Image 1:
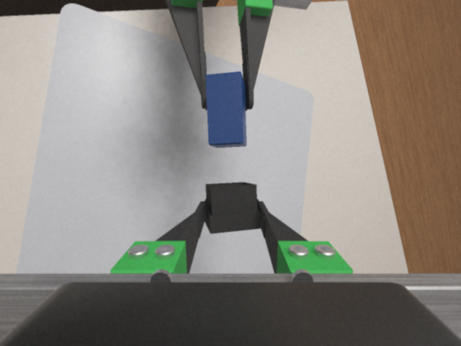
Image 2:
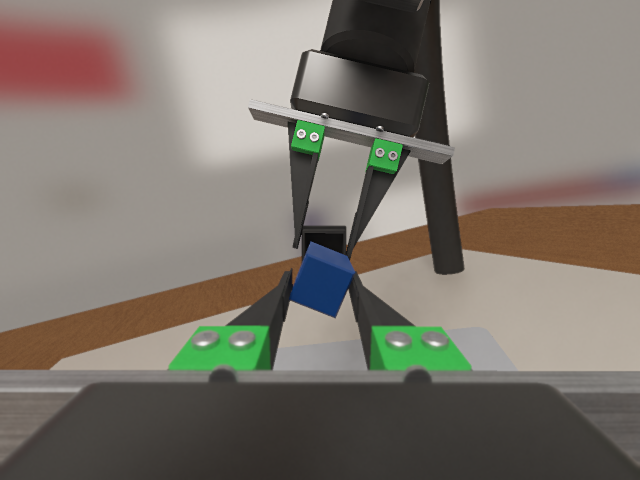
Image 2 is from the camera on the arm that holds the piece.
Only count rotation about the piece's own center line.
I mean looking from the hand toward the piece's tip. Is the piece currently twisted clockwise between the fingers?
yes
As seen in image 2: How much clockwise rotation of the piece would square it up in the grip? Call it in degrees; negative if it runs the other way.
-22.0
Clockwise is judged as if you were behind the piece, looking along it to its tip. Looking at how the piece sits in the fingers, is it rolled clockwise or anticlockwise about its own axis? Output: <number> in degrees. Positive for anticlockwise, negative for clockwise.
-22.0
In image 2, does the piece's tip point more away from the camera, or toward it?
away
